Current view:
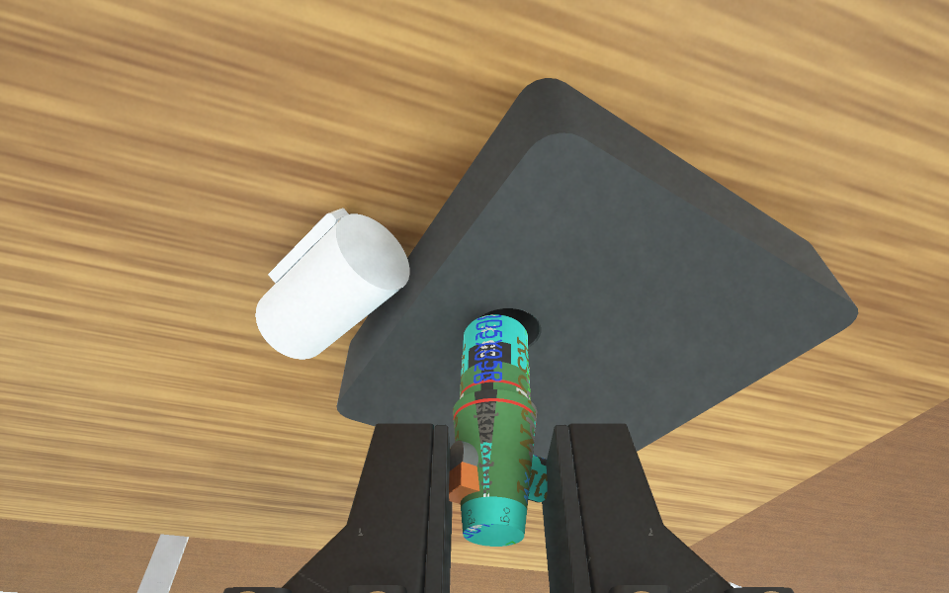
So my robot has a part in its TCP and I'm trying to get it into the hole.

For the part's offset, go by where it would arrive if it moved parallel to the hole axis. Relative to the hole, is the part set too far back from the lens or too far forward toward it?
Too far forward toward the lens, 2.2 mm.
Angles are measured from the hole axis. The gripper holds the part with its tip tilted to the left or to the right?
The tip is tilted to the right.
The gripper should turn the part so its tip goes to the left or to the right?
So the tip goes to the left.
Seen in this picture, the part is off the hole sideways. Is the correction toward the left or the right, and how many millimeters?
Toward the right, 2.2 mm
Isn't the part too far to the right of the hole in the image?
No
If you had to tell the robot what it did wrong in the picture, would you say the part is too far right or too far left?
I'd say it's too far left.
